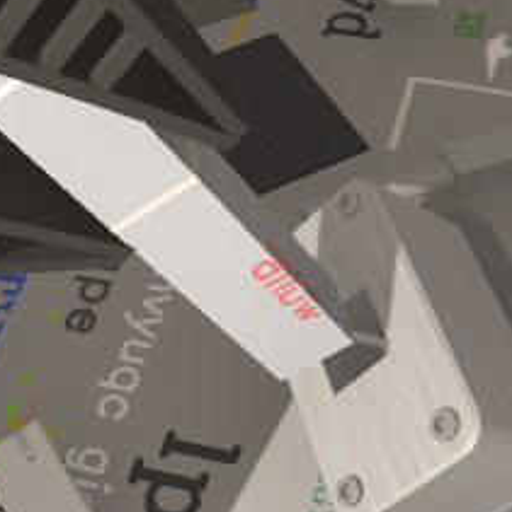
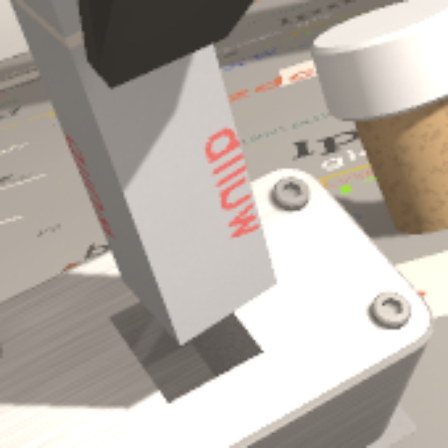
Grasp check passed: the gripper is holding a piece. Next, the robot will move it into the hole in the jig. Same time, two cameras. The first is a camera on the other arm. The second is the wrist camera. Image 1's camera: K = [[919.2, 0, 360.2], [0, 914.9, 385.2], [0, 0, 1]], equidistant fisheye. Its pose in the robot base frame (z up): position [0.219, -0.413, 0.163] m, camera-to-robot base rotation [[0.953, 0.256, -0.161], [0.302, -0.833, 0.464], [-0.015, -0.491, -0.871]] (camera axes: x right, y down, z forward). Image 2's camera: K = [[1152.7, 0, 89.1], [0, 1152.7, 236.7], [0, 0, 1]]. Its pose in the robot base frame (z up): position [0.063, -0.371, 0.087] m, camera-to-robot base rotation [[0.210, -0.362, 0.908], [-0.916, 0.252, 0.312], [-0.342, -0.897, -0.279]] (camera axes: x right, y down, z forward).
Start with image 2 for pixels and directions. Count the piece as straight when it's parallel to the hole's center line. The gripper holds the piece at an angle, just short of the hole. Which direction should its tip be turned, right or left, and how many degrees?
Left, 18 degrees
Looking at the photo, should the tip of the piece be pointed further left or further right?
It should be pointed further left.
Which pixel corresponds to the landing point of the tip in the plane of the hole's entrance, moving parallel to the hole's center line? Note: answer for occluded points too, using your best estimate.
(193, 330)
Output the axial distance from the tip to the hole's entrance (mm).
10.0 mm
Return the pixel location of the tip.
(199, 286)
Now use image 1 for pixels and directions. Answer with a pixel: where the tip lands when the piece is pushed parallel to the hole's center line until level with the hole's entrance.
(352, 346)
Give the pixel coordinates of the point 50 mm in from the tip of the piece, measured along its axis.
(114, 137)
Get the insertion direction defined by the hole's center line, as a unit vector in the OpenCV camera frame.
[0.65, 0.17, 0.74]
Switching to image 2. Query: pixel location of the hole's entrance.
(185, 334)
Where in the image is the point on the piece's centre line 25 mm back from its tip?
(145, 125)
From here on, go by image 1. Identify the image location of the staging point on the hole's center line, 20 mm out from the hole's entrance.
(264, 313)
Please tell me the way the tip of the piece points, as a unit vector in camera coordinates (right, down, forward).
[0.45, 0.45, 0.77]
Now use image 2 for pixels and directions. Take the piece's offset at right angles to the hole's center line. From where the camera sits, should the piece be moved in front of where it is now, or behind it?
in front
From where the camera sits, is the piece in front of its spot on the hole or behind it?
behind
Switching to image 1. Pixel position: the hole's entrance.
(349, 340)
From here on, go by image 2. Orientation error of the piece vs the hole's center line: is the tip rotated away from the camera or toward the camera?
Toward
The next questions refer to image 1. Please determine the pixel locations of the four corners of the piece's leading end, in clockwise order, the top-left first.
(274, 323), (334, 291), (350, 344), (287, 377)
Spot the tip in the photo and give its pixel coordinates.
(310, 333)
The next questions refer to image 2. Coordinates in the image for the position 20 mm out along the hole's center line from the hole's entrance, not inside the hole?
(197, 242)
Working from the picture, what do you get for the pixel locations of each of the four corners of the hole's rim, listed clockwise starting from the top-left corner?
(108, 317), (201, 270), (263, 351), (168, 403)
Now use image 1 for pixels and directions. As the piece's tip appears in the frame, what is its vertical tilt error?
Tip tilted down
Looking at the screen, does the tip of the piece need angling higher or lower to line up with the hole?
Higher
